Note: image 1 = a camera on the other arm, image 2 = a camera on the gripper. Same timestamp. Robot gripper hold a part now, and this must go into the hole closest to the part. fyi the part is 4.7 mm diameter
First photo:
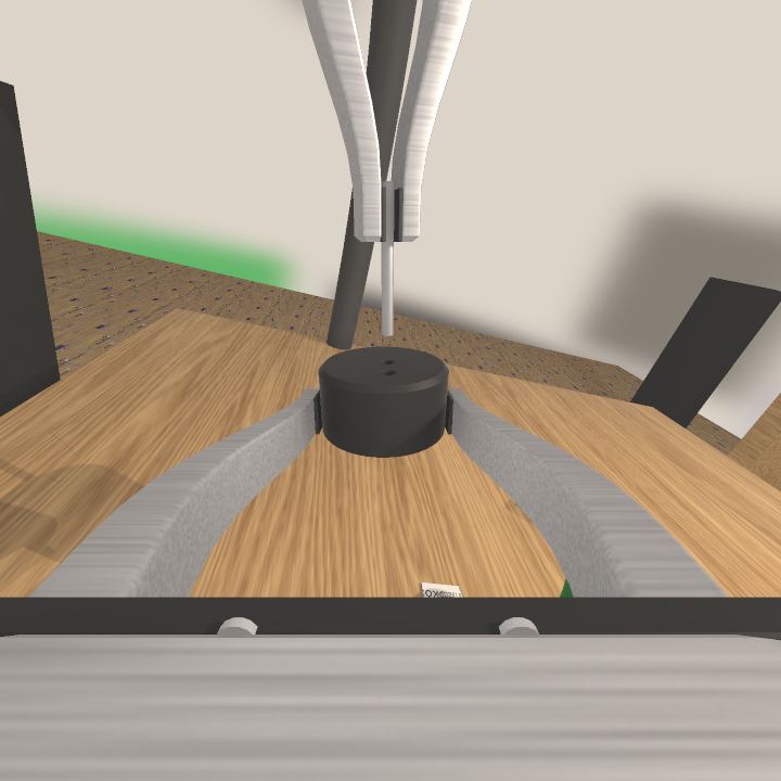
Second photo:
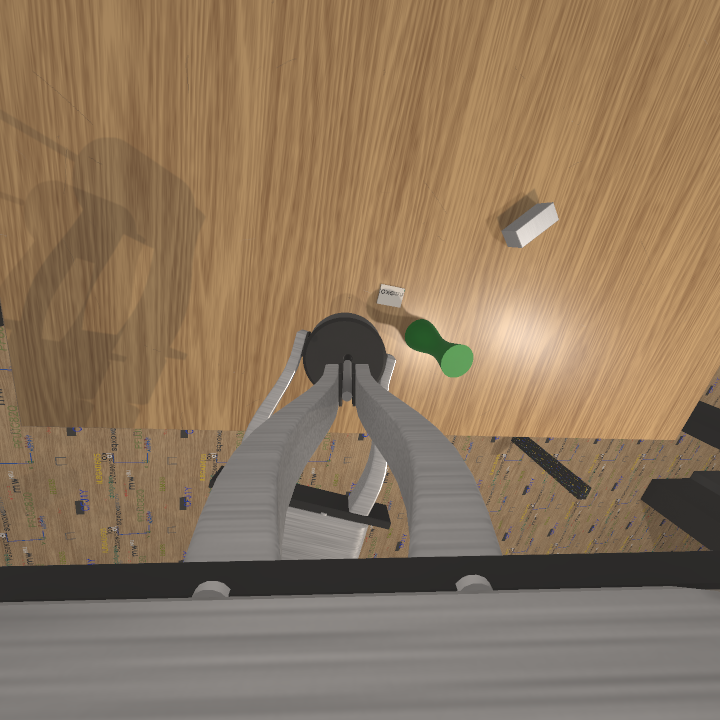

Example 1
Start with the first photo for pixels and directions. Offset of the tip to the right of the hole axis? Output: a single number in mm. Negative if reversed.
-0.1
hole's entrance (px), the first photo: [387, 362]
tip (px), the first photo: [387, 334]
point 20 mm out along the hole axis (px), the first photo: [387, 315]
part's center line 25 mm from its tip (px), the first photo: [387, 271]
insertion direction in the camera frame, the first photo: [0.00, 0.92, 0.38]
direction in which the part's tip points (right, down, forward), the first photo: [0.00, 0.92, 0.38]
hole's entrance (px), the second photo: [347, 358]
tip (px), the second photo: [347, 363]
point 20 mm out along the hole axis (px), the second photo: [347, 367]
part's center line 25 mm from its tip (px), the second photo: [347, 375]
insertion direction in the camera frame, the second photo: [-0.02, -0.25, 0.97]
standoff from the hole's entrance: 12.0 mm
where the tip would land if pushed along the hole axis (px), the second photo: [347, 358]
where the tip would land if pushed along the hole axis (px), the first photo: [387, 362]
